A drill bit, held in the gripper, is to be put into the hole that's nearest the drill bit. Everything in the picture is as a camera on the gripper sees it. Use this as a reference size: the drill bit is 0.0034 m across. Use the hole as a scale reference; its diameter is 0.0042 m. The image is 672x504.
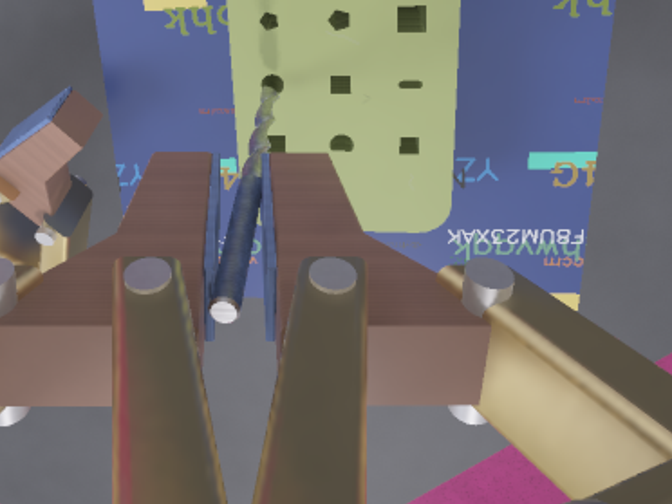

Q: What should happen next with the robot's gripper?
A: It's lined up and straight, so push it straight in.
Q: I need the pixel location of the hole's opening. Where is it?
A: (272, 84)
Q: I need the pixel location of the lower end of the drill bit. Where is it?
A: (271, 92)
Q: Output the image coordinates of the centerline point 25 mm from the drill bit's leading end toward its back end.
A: (254, 167)
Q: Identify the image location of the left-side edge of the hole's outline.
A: (261, 82)
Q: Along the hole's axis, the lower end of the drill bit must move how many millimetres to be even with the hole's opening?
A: 2.7 mm
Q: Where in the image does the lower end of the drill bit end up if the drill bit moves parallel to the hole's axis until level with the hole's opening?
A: (272, 86)
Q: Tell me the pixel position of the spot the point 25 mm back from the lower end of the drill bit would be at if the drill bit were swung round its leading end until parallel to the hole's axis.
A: (254, 168)
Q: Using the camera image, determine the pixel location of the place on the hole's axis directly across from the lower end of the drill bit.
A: (271, 91)
